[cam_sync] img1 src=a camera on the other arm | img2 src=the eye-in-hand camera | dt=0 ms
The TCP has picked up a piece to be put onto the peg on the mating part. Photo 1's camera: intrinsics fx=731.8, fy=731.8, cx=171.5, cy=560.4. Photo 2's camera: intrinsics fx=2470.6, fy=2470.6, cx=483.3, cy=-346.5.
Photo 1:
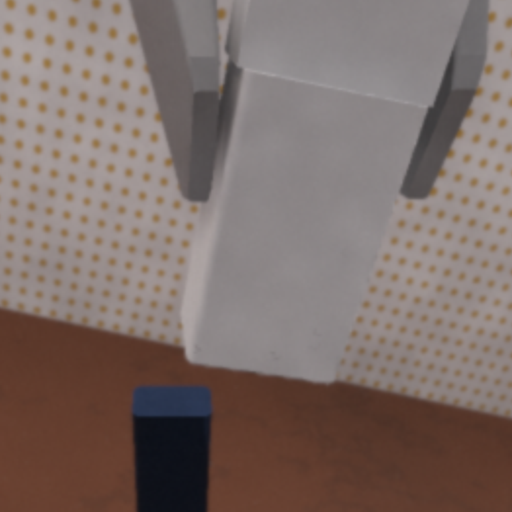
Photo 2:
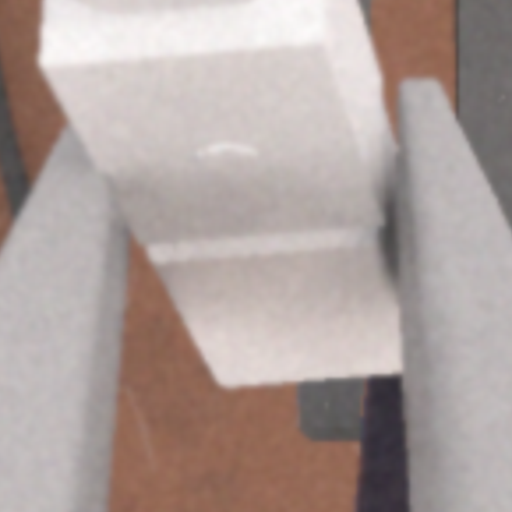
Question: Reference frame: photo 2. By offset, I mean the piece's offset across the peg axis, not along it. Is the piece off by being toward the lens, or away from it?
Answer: Toward the lens, 2.8 mm.
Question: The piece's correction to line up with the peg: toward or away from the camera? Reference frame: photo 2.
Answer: Away
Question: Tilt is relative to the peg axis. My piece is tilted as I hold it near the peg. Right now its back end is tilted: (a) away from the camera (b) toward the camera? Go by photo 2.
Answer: b
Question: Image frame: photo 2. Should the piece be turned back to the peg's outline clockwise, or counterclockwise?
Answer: clockwise
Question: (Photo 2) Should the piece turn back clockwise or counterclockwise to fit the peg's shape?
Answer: clockwise
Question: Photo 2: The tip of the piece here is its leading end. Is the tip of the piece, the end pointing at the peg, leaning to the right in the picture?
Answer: Yes
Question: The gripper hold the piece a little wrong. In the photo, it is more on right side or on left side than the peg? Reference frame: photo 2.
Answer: Left side
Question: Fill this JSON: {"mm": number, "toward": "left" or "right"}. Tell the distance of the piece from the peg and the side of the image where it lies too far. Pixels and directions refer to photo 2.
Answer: {"mm": 8.7, "toward": "left"}
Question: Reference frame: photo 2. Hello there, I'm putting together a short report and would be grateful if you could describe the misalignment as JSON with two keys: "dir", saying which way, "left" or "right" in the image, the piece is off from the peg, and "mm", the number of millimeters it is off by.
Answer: {"dir": "left", "mm": 8.7}
